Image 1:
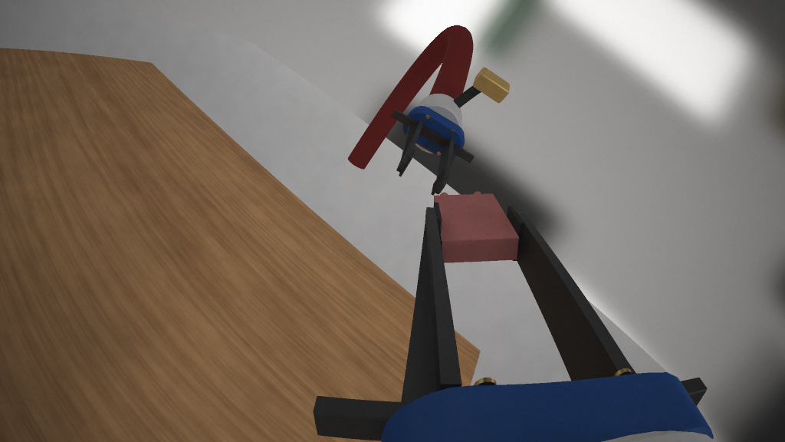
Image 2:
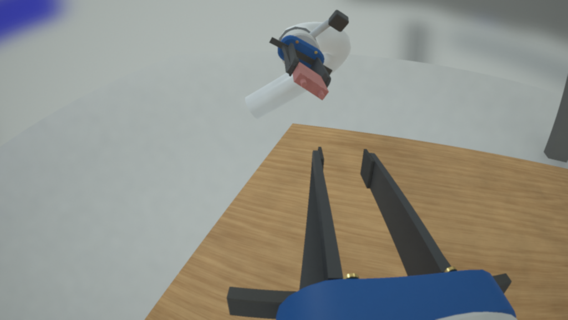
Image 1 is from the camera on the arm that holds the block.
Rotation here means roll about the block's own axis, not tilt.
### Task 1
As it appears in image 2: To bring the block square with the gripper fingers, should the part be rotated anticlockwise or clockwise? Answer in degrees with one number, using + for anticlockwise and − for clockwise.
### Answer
+5
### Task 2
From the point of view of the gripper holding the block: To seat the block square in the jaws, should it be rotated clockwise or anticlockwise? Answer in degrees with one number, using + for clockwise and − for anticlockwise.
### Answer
+5
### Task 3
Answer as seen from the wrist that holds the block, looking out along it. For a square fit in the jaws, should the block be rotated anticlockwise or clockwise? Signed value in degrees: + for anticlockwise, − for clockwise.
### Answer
-5
